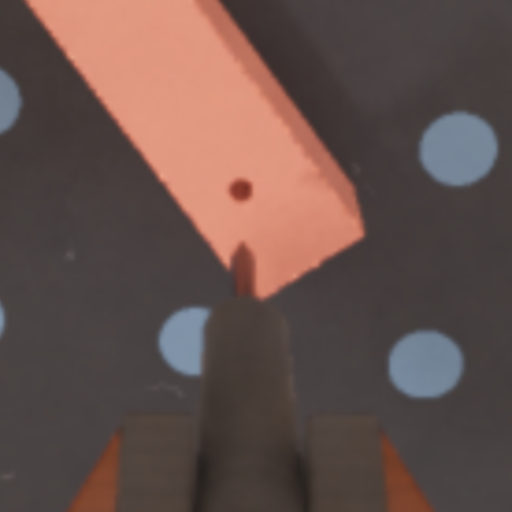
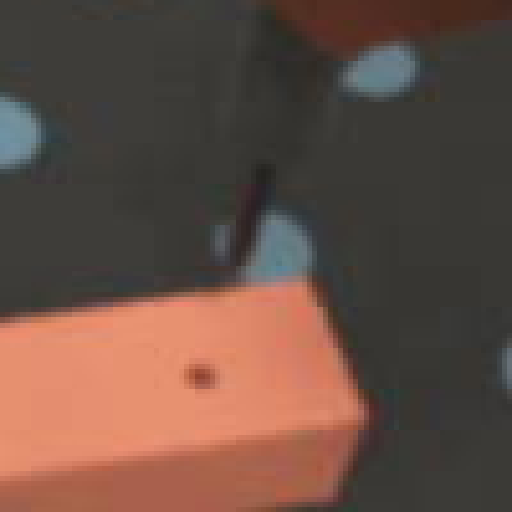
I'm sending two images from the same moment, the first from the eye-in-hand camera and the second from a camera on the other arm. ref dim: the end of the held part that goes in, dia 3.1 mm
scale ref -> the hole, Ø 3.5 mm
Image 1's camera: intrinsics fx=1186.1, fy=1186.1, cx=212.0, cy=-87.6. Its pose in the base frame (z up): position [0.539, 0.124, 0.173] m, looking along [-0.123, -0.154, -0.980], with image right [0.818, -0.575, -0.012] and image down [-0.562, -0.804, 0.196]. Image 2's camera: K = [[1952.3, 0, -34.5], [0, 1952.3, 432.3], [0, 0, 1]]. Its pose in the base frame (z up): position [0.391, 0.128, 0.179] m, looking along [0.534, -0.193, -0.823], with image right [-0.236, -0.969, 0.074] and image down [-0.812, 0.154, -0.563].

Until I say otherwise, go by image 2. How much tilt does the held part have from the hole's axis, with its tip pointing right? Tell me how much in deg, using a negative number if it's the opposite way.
+0.4
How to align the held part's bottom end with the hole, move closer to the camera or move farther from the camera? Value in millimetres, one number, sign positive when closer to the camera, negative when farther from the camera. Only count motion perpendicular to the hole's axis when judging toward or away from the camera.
0.0
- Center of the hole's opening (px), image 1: [241, 190]
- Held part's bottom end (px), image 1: [242, 241]
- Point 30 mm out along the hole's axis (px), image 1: [243, 300]
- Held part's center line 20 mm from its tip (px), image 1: [244, 324]
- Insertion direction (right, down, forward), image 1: [0.01, -0.20, 0.98]
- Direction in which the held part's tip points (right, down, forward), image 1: [0.01, -0.19, 0.98]
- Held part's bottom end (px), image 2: [229, 282]
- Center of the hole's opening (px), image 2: [201, 374]
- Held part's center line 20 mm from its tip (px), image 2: [268, 142]
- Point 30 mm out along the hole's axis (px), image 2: [258, 183]
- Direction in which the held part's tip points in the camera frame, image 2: [-0.07, 0.57, 0.82]
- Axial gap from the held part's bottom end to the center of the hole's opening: 15.4 mm
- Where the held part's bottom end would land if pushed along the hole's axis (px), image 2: [201, 374]
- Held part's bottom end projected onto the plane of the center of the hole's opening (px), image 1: [240, 190]
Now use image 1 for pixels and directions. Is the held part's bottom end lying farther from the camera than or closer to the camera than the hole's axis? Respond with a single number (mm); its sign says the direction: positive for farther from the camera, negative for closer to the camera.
0.0
